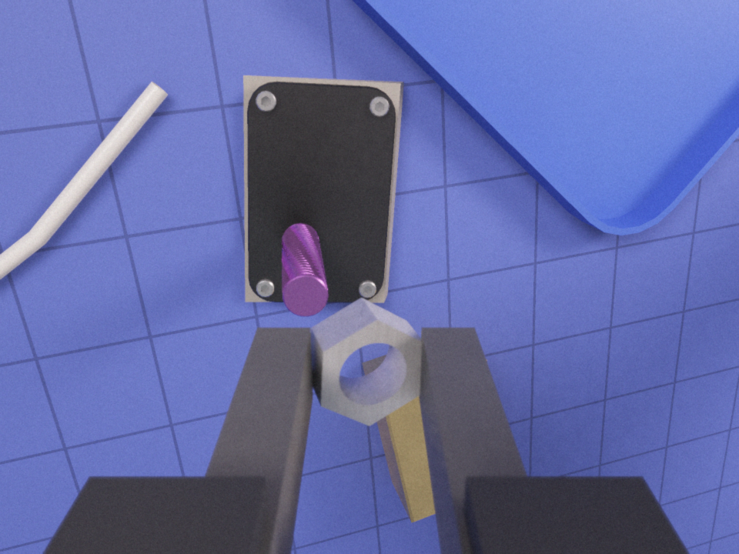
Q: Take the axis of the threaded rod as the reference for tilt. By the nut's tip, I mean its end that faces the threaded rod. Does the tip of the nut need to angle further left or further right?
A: Further right

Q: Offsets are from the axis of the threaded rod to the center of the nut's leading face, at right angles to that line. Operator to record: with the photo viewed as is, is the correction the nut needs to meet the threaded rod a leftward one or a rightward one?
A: Leftward

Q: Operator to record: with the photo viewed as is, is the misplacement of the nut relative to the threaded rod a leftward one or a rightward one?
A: Rightward

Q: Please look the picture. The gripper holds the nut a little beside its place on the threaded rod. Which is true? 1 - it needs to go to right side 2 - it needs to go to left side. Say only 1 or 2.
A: 2

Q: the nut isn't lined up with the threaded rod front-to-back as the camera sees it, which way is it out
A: forward, toward the camera

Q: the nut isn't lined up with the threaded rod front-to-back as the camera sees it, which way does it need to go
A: back, away from the camera

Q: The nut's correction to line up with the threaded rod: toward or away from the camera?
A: Away
